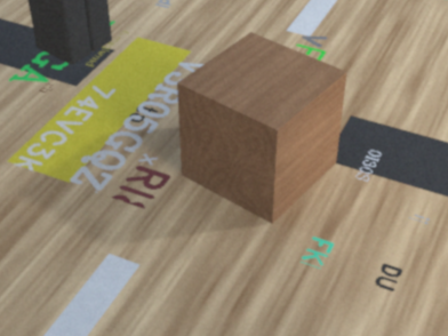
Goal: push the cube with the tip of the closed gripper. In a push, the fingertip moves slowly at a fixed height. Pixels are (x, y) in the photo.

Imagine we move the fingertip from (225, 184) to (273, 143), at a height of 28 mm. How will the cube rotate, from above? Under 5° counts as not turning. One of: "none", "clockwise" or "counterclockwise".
counterclockwise
